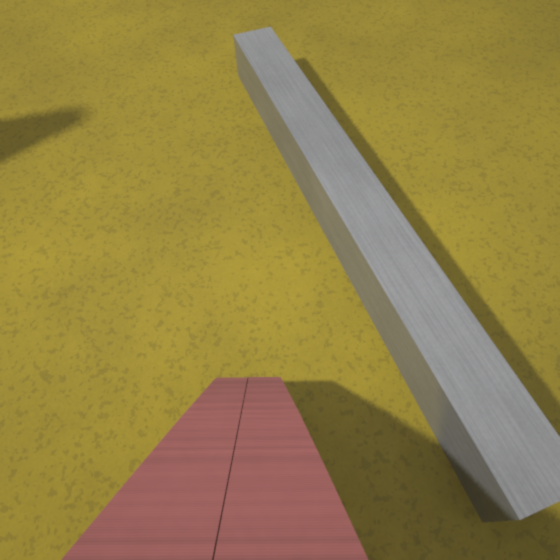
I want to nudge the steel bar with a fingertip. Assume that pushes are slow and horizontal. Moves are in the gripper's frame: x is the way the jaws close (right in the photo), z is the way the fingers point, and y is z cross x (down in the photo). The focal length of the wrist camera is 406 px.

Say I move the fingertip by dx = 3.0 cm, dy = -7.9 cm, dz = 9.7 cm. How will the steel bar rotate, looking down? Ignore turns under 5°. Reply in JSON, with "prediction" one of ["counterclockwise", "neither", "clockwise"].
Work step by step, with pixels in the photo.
The push goes from (249, 392) to (333, 82).
In the photo, it goes mostly up.
The center of mass is at (343, 196).
The push's line passes left of the center of mass.
Pushing up, left of the center of mass, turns it clockwise.
Answer: {"prediction": "clockwise"}
